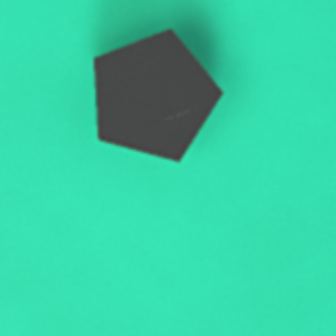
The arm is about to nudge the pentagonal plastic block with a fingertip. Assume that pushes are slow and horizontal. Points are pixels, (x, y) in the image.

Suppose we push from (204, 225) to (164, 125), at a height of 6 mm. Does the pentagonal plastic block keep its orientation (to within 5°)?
Yes
